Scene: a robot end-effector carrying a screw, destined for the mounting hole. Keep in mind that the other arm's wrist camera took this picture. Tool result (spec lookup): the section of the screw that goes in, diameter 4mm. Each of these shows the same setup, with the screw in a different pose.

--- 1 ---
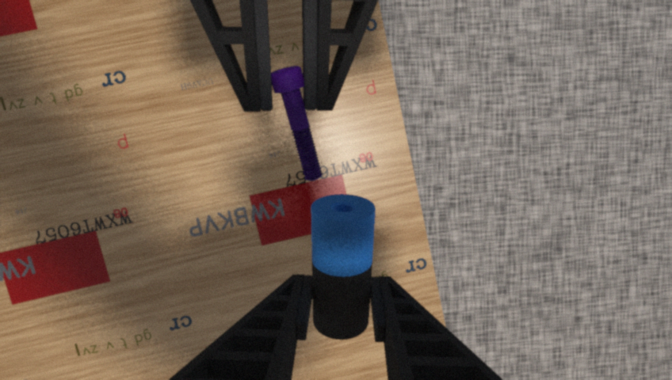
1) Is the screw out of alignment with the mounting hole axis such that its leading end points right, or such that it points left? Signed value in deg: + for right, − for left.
13

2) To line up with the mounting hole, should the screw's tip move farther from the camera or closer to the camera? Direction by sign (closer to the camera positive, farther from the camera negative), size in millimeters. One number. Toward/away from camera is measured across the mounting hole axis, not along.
-4.8

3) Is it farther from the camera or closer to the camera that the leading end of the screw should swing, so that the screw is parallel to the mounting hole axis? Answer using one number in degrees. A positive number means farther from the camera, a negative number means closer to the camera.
-4

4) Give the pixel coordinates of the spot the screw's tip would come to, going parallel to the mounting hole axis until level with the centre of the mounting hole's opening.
(314, 215)

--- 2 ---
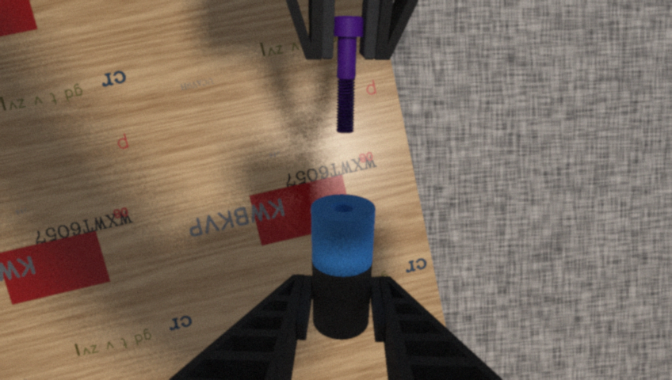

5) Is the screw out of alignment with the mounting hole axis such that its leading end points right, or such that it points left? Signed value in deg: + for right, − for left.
0

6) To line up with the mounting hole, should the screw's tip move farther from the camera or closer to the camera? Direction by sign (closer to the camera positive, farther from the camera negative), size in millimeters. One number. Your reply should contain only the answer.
0.0

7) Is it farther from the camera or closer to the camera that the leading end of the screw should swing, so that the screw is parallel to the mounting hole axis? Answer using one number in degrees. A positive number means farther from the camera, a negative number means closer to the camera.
0

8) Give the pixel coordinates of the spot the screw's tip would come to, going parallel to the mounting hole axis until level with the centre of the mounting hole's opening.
(343, 206)

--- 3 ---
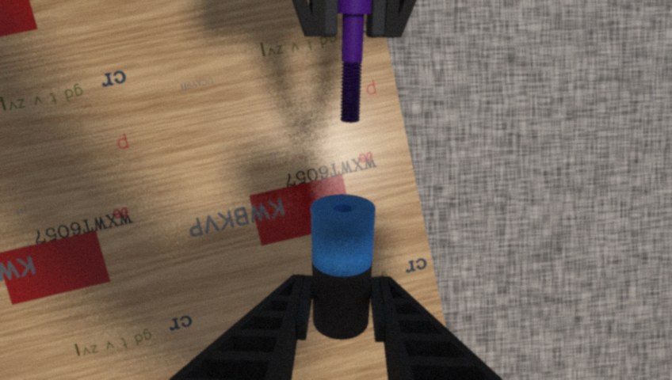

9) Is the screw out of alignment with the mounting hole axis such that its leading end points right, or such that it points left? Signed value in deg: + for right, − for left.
0

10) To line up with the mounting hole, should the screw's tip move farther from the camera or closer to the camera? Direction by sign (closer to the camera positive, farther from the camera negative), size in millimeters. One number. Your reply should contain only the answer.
-6.3

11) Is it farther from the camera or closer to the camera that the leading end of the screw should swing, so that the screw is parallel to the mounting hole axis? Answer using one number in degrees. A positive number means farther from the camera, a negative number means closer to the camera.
-3

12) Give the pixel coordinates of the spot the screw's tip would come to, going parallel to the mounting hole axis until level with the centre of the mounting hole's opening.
(347, 218)

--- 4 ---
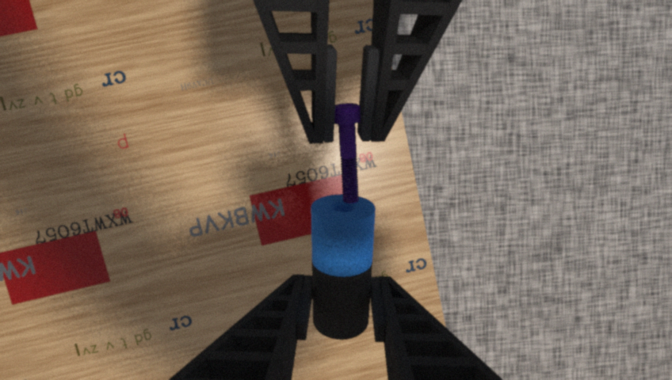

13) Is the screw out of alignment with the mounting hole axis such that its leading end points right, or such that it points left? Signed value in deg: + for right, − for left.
4

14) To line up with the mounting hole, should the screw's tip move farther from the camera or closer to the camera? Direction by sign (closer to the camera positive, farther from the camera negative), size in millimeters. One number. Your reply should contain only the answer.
1.9

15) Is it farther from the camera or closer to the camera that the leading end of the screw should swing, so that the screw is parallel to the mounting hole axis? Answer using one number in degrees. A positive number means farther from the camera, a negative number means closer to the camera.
-1

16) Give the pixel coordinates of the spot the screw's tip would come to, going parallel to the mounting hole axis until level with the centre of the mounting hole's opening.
(350, 203)

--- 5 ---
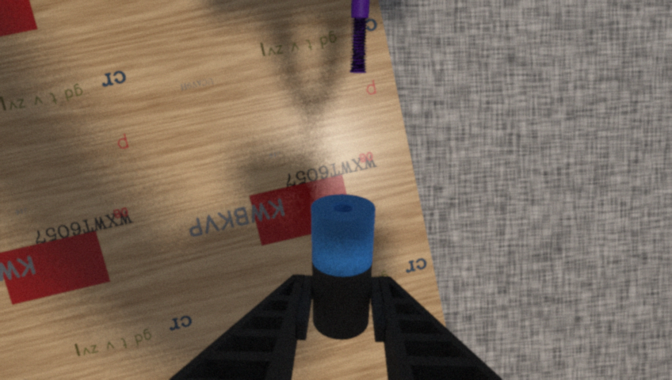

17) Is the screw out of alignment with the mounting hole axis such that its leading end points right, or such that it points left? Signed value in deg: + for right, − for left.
0

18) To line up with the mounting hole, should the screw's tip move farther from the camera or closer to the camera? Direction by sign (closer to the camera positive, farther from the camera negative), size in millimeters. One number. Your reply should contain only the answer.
8.1

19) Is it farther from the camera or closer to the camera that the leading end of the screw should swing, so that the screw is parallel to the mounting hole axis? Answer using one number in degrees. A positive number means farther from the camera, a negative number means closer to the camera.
0

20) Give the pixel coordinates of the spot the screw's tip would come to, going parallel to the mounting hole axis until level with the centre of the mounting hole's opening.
(353, 193)

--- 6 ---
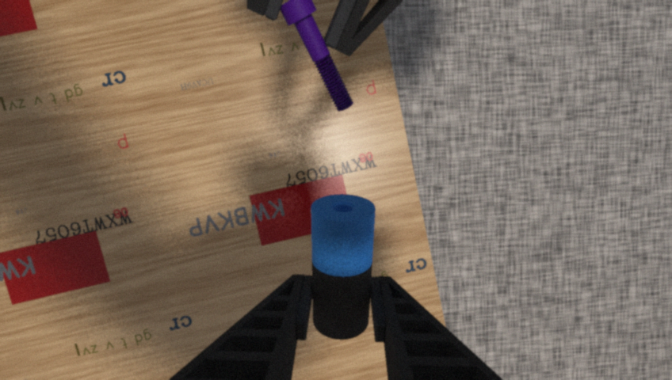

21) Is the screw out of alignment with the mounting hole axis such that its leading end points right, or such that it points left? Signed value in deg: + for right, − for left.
27

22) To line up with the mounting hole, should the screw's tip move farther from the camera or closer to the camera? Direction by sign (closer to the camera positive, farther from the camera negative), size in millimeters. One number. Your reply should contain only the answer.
-0.2

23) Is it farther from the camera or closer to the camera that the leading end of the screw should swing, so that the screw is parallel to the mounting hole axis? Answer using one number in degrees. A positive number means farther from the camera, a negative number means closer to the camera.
-8

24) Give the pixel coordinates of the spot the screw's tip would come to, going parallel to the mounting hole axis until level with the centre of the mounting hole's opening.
(343, 206)

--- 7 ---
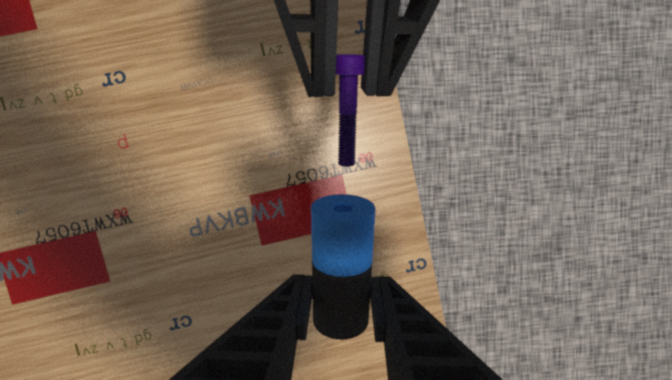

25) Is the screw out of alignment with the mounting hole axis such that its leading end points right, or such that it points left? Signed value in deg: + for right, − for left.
0

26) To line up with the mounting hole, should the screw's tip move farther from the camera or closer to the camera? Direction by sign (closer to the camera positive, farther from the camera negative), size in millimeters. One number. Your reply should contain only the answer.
-1.8

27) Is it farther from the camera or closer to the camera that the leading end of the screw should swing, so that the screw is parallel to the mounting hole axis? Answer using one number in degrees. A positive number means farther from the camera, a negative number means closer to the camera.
0

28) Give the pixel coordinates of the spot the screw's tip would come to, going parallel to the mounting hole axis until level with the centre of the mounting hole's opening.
(345, 209)

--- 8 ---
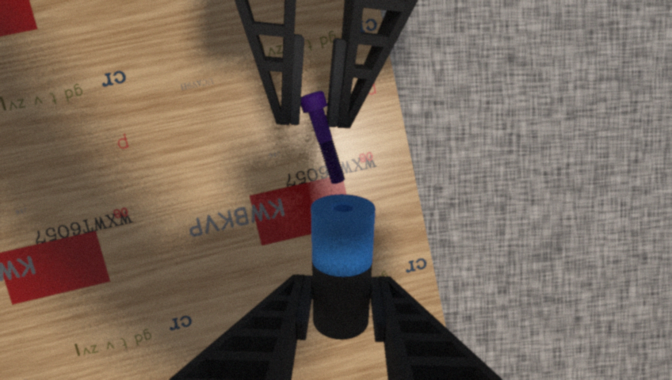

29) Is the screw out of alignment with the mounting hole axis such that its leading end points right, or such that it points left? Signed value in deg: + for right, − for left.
17

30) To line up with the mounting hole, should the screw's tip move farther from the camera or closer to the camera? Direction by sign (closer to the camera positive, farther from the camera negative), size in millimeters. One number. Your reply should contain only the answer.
9.3

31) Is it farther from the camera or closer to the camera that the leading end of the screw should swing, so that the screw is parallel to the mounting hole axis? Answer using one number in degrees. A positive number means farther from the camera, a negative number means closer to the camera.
1

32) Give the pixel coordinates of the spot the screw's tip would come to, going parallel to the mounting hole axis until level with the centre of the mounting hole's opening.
(338, 191)
